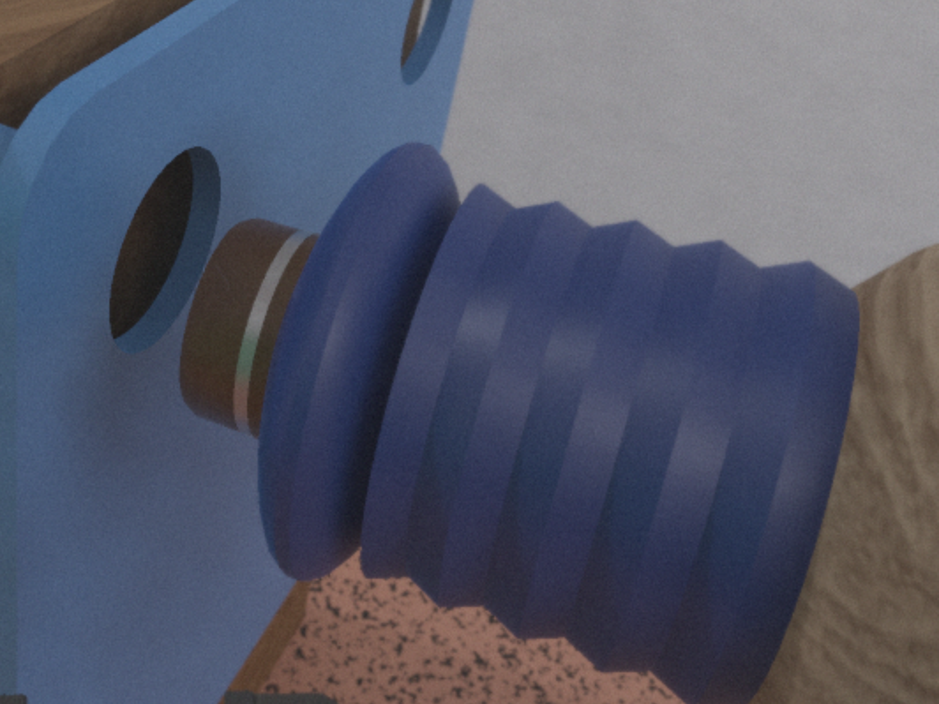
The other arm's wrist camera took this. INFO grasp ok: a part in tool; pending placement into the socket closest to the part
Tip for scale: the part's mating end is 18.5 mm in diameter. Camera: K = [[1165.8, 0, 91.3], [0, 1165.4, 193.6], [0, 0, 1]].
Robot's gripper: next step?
Swing the part's tail end 4.4° toward the bottom of the picture, pivoting on its tip. Shift the part 4 mm toward the top of the picture and 4 mm to the far side. Then push it straight in.
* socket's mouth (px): (168, 251)
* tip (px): (222, 315)
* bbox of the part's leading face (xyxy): [179, 220, 261, 409]
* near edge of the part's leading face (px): (191, 304)
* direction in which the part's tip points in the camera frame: [-0.87, -0.24, 0.44]
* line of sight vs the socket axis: 67.5°
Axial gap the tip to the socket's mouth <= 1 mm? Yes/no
no
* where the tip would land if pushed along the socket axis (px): (138, 280)
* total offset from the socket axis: 6 mm
